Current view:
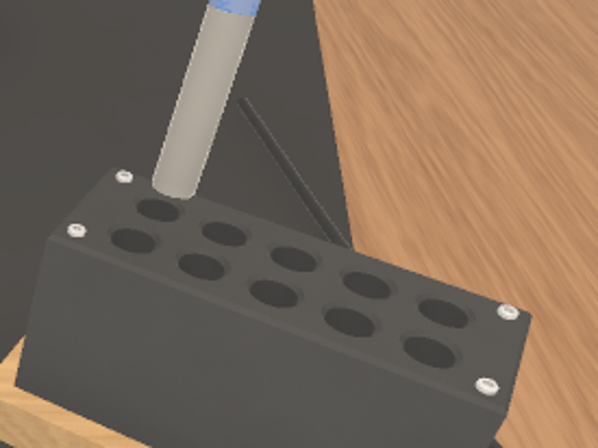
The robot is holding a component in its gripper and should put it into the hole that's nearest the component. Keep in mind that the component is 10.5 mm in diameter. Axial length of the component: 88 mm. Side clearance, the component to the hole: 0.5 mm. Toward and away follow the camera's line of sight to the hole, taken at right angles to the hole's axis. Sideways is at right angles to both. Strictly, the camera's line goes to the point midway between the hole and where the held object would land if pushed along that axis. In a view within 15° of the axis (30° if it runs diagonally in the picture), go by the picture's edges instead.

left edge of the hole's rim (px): [111, 232]
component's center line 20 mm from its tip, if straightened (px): [194, 117]
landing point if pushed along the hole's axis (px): [156, 244]
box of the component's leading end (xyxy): [152, 182, 191, 198]
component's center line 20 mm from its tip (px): [198, 111]
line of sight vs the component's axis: 72 degrees
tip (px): [172, 190]
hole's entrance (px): [134, 237]
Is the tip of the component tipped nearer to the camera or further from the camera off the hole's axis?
nearer
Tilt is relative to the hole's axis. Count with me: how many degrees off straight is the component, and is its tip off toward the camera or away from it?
11 degrees, toward the camera.
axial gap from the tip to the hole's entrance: 15.9 mm
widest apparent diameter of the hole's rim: 46 px
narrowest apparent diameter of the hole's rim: 24 px
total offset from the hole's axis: 5.6 mm
